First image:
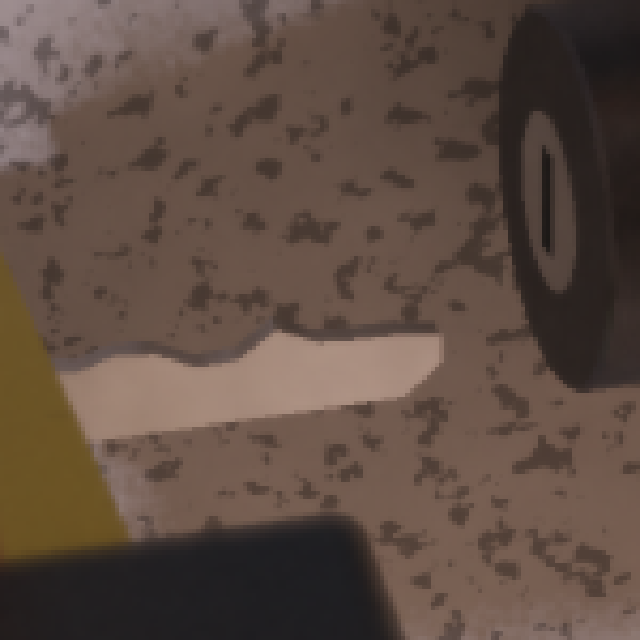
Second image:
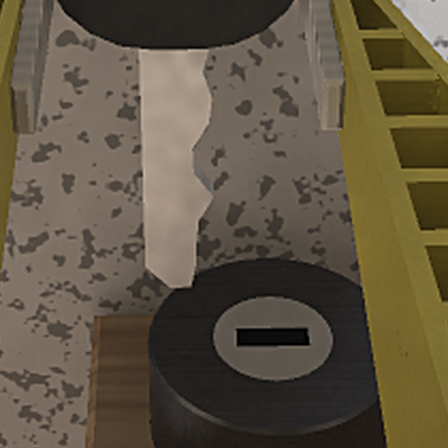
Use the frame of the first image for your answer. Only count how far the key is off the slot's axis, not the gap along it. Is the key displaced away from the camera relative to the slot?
Yes
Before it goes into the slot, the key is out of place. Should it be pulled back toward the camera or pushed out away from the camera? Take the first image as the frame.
Pulled back
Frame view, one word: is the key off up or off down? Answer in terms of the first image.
down
